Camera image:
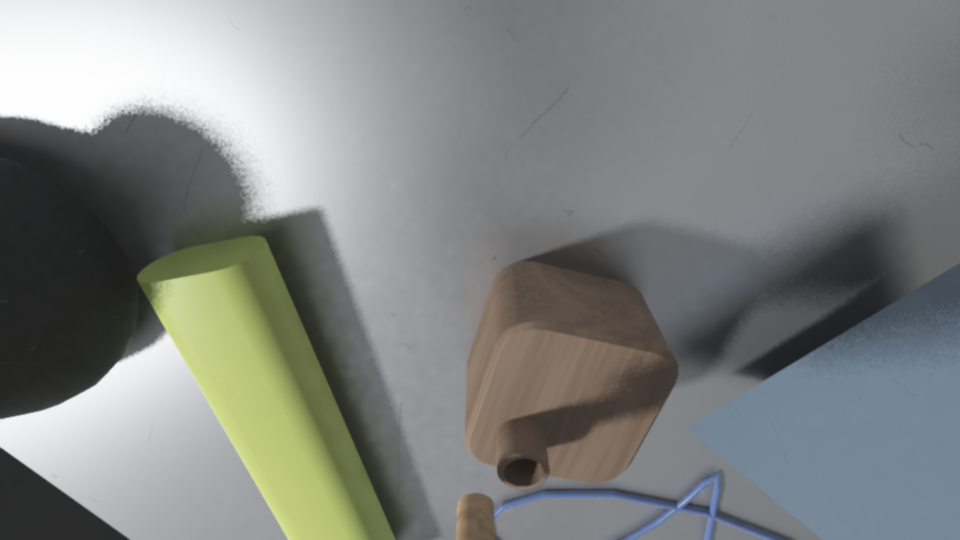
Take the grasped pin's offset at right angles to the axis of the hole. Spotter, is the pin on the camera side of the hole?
No

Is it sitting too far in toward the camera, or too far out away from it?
Too far out away from it

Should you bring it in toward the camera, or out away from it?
In toward the camera

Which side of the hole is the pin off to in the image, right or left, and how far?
Left, 10.4 mm

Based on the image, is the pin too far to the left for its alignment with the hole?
Yes
